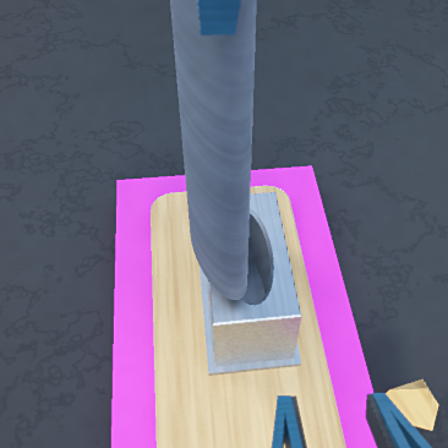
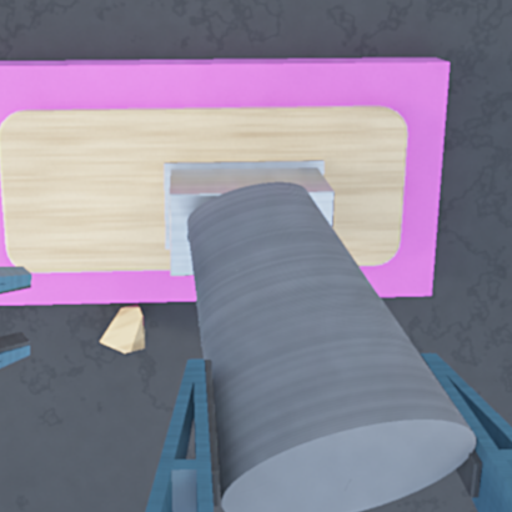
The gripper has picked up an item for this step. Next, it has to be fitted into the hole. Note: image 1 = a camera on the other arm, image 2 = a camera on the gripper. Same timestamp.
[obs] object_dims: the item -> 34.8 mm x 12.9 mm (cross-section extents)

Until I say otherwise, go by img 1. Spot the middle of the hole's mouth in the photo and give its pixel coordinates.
x=247, y=251
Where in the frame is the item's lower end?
x=217, y=252
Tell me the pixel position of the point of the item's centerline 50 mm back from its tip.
x=213, y=115
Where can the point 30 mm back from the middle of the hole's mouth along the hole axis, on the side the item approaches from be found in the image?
x=249, y=183
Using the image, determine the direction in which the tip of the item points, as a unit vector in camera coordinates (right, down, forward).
[-0.02, 0.66, 0.75]
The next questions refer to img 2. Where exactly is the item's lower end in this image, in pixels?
x=247, y=208
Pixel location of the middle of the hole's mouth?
x=251, y=234
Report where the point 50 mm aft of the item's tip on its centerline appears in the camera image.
x=277, y=286
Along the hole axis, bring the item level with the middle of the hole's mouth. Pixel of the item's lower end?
x=246, y=205
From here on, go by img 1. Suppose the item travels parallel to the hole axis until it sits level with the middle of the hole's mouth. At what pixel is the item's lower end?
x=217, y=258
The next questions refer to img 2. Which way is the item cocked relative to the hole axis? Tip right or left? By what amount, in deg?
left, 2 degrees
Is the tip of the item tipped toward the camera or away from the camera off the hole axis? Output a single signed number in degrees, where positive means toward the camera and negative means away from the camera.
1
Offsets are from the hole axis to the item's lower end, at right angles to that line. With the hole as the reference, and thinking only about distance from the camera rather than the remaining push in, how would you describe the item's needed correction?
Further from the camera
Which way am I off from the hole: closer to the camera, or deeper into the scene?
Closer to the camera.
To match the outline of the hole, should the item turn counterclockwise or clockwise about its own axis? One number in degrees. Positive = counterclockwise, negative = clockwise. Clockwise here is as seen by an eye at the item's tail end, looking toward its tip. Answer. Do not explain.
-14
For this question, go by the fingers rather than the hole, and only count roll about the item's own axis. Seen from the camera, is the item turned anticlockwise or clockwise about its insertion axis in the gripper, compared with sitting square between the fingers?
Anticlockwise
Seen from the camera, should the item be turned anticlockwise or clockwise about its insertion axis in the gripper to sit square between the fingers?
Clockwise
